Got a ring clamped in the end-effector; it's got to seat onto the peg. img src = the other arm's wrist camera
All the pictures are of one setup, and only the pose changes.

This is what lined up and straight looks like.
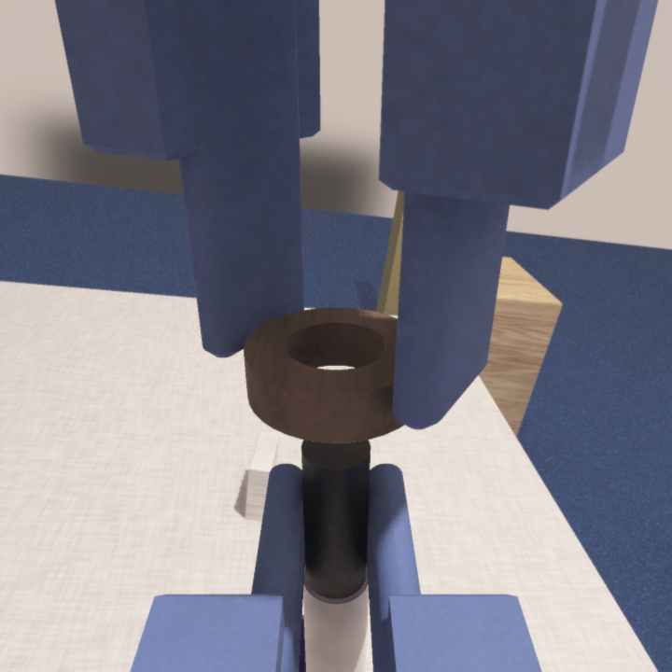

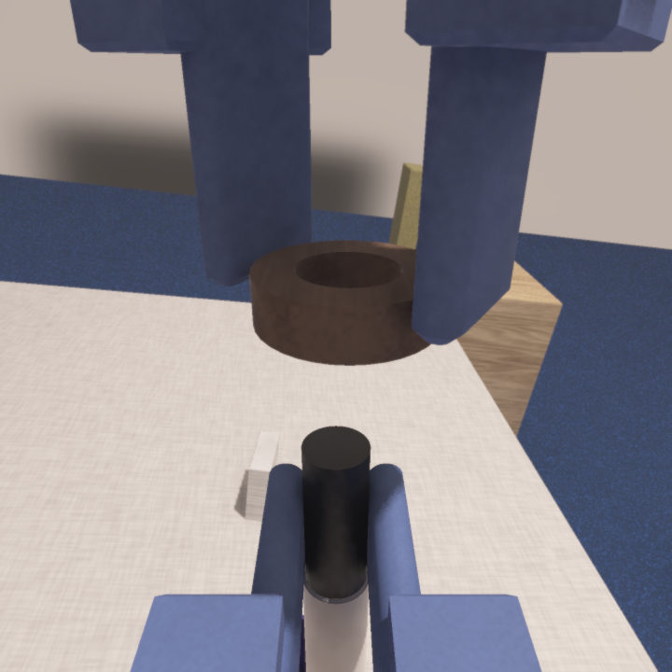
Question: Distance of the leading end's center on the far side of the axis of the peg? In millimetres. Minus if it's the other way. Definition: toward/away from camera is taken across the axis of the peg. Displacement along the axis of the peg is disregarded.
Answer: 0.0

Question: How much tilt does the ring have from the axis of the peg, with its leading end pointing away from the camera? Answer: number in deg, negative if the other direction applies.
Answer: -0.2

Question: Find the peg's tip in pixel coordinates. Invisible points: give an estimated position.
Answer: (336, 446)

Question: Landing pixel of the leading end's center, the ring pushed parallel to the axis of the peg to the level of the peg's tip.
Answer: (346, 446)

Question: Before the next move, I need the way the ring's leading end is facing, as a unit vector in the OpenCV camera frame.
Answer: [0.00, 0.90, 0.45]

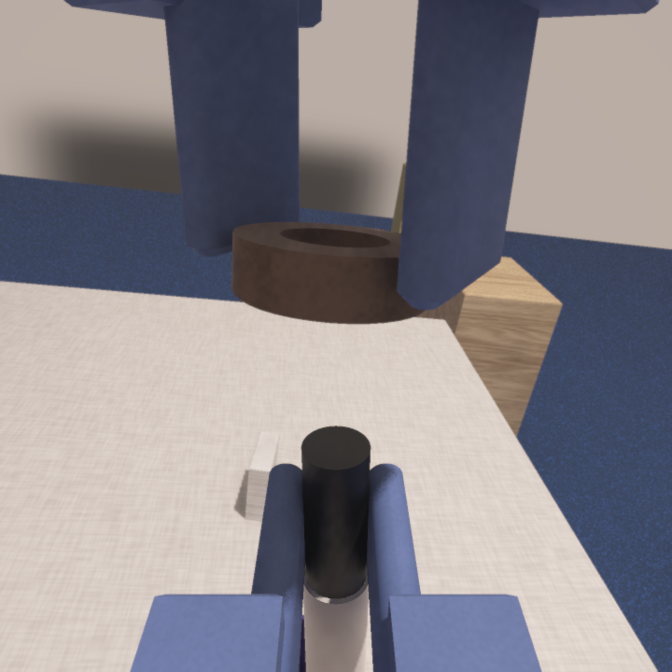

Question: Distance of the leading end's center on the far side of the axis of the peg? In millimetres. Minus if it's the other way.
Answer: -1.2

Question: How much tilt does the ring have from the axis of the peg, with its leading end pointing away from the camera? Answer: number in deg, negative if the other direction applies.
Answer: -7.7

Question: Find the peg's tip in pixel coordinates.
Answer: (336, 446)

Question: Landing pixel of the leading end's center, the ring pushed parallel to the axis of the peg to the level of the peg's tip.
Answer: (331, 451)

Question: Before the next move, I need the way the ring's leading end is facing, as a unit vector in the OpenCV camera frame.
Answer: [-0.08, 0.94, 0.32]

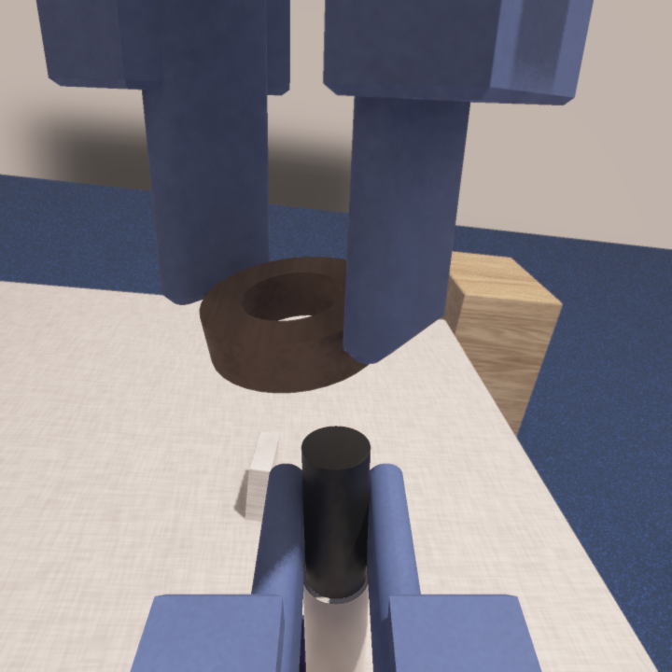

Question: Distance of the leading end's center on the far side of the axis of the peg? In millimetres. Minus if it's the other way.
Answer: 4.0

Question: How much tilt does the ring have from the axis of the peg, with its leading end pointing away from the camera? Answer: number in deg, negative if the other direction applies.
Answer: 5.2

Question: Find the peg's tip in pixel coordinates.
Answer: (336, 446)

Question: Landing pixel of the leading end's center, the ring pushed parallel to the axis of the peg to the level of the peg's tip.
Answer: (301, 433)

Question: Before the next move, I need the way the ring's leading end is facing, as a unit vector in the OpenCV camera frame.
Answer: [0.10, 0.84, 0.53]

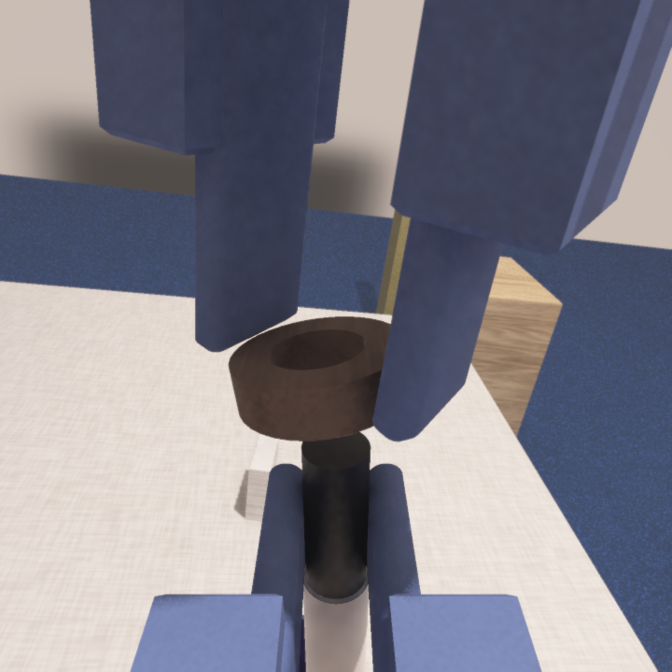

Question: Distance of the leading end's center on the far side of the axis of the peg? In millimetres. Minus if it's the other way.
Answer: 1.2

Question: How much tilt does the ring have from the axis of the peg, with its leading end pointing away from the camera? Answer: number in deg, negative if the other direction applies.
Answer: -4.9

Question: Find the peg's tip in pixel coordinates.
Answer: (336, 446)

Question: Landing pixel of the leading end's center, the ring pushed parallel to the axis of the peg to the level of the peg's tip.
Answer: (324, 442)

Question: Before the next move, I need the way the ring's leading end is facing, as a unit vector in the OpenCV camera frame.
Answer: [0.13, 0.92, 0.37]

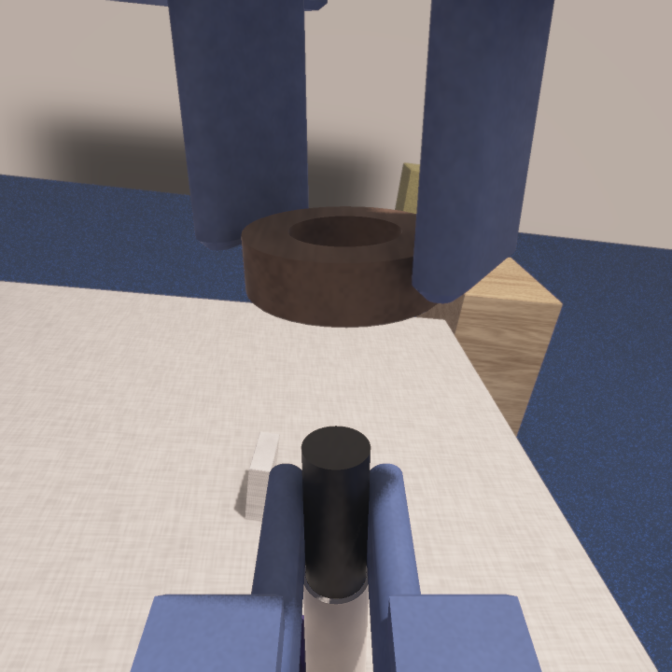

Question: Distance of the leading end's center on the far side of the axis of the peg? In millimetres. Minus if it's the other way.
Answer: -1.1

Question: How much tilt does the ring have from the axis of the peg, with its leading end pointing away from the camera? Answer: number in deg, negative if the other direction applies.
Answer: -0.2

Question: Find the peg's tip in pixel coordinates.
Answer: (336, 446)

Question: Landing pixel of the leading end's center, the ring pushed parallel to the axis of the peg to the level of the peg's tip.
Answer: (343, 450)

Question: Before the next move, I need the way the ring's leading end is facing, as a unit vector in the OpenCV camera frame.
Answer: [0.01, 0.90, 0.44]

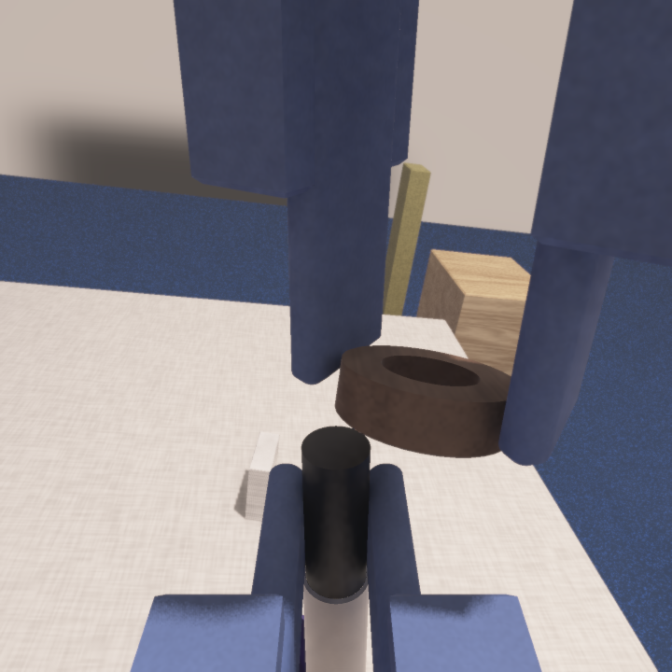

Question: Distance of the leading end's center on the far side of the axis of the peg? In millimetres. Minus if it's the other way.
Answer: -0.9

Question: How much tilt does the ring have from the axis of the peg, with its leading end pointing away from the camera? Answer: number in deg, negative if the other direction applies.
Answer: -14.6

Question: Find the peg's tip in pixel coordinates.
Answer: (336, 446)

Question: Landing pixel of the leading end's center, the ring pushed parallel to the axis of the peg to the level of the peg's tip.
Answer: (418, 454)

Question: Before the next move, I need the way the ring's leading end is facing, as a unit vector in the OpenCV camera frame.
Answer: [-0.14, 0.97, 0.22]
